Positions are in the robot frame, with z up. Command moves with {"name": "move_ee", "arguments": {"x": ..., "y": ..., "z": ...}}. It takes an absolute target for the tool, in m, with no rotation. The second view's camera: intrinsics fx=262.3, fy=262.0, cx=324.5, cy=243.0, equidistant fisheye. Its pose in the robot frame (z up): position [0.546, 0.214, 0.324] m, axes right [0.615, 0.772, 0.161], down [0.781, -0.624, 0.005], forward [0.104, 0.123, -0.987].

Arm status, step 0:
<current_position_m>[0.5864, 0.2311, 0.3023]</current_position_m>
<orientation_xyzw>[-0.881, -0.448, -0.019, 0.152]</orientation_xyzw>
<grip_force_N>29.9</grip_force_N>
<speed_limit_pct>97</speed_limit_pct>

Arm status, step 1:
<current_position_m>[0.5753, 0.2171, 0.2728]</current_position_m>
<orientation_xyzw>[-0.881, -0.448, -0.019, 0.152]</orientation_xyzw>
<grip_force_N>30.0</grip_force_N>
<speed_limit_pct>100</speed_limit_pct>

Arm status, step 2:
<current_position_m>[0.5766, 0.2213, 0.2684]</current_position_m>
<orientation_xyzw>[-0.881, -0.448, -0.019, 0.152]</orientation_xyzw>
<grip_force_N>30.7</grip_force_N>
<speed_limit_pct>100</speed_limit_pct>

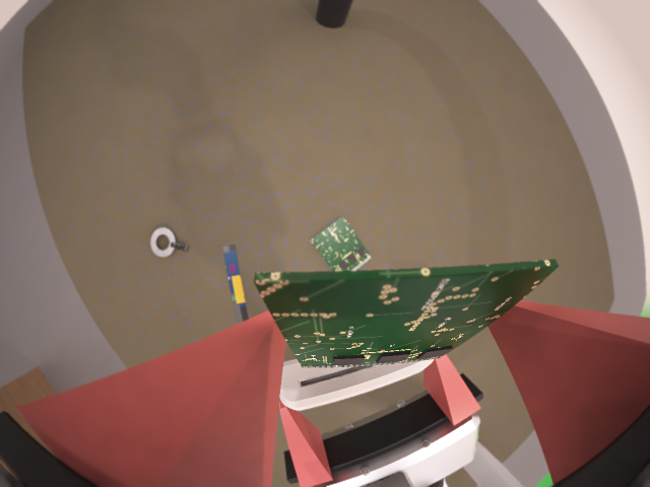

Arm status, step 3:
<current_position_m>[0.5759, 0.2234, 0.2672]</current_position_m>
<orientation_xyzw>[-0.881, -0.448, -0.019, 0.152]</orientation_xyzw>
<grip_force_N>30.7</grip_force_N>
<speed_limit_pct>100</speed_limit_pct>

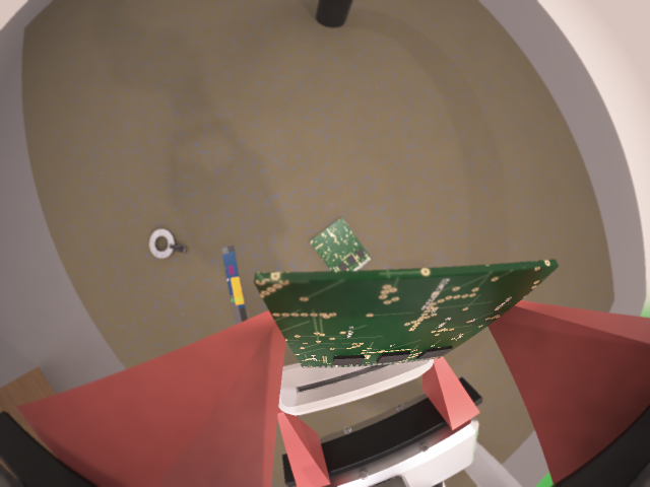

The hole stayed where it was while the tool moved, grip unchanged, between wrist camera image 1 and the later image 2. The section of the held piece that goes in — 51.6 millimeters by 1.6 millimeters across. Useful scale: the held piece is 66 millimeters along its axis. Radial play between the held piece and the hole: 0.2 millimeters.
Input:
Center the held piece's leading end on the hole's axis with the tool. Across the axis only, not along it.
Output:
{"name": "move_ee", "arguments": {"x": 0.5745, "y": 0.2200, "z": 0.2673}}

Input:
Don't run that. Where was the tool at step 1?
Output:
[0.5753, 0.2171, 0.2728]
